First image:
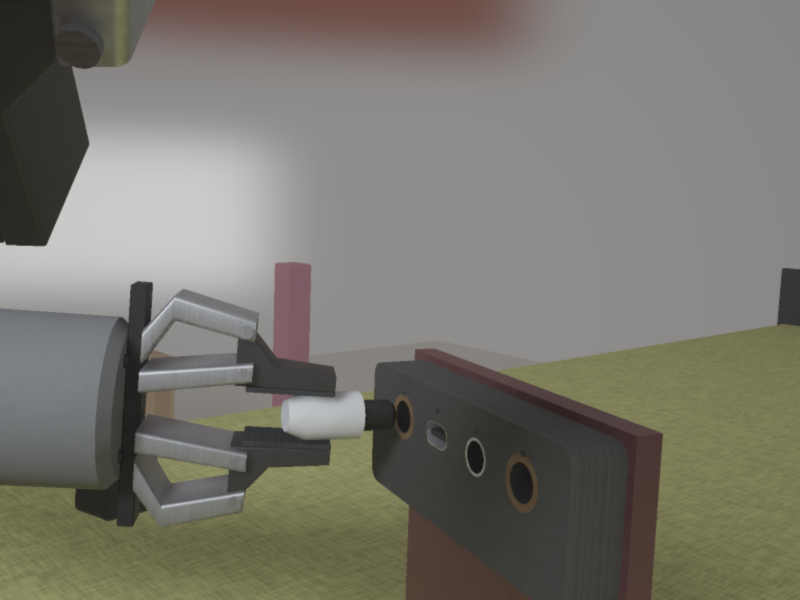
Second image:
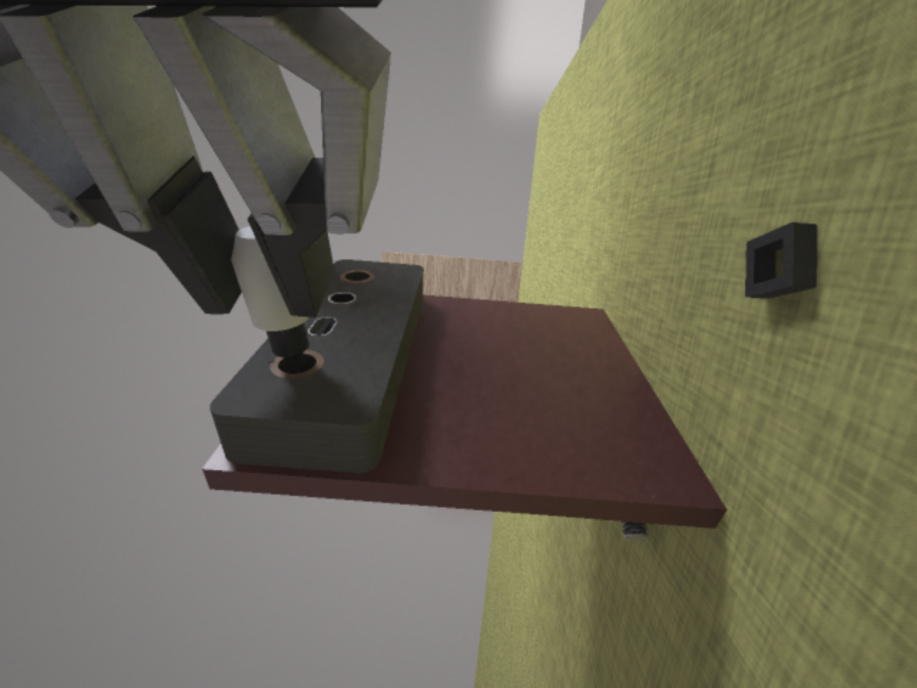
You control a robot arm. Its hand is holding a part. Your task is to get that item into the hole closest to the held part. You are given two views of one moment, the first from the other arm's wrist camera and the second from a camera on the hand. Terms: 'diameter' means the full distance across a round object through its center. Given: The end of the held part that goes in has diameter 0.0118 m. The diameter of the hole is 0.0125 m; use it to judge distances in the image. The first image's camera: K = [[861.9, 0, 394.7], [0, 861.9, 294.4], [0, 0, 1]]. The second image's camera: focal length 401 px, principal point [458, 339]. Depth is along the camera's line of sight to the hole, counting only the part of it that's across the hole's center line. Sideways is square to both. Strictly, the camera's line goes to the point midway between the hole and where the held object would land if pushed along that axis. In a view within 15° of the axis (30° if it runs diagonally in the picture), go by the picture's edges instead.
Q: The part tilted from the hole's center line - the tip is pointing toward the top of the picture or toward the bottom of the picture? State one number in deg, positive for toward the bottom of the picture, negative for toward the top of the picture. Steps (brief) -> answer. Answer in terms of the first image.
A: Tip at [391, 414]
30 mm back along its center line: [316, 415]
If it were straight, that would be at [317, 421]
The difference has a component of 6.0 px toward the top of the picture
At about 2.76 px/mm, that's 6.0 / 2.76 = 2.2 mm
Its tail end leans asin(2.2 / 30) = 4° that way, so its tip points toward the bottom of the picture
Final answer: 4
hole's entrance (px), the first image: [403, 416]
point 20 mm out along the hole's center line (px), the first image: [355, 420]
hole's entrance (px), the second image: [297, 363]
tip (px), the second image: [292, 351]
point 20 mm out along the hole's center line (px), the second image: [288, 311]
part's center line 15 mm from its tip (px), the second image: [281, 313]
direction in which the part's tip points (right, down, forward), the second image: [-0.01, 0.83, 0.56]
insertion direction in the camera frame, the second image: [-0.07, 0.86, 0.51]
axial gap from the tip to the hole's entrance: 4.9 mm
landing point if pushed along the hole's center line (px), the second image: [294, 363]
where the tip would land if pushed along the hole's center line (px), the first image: [403, 413]
